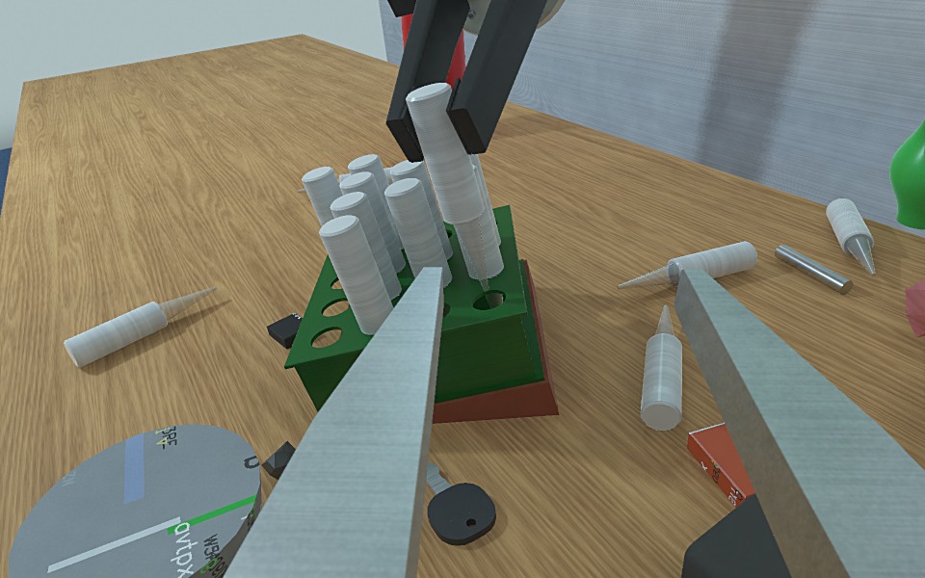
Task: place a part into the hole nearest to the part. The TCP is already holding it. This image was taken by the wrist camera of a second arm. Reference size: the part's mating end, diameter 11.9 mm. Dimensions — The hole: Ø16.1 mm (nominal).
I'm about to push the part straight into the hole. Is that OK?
Yes. It's lined up and straight, so push it straight in.
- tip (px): [486, 289]
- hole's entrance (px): [488, 299]
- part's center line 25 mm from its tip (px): [472, 241]
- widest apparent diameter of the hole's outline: 35 px
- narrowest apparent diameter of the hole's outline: 18 px
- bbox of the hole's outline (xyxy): [471, 289, 505, 310]
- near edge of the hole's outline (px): [491, 308]
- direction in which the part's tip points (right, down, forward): [0.26, 0.82, 0.50]
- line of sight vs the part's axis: 59 degrees
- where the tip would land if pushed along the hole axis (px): [489, 300]
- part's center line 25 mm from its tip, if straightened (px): [472, 241]
